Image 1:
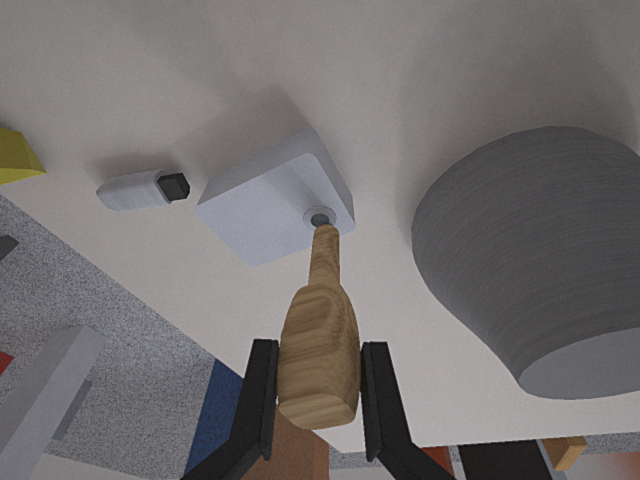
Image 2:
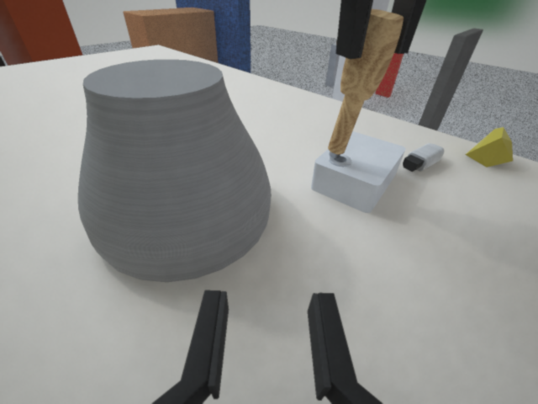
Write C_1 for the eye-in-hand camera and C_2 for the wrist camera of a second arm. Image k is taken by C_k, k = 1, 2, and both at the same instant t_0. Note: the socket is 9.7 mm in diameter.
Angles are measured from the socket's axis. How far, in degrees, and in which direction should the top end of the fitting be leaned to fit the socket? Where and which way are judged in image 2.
6.6° to the left
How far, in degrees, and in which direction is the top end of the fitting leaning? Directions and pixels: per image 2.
6.6° to the right
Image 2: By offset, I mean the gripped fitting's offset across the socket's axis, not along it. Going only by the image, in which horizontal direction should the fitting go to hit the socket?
Rightward
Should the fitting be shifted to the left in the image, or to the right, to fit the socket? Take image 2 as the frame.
It should be shifted to the right.
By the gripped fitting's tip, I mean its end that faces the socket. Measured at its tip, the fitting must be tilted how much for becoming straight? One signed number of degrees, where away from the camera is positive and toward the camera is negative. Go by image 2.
-4.4°
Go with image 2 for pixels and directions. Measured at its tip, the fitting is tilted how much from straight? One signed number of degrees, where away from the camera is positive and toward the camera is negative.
+4.4°
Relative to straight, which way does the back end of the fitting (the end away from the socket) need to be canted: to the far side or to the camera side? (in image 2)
Far side
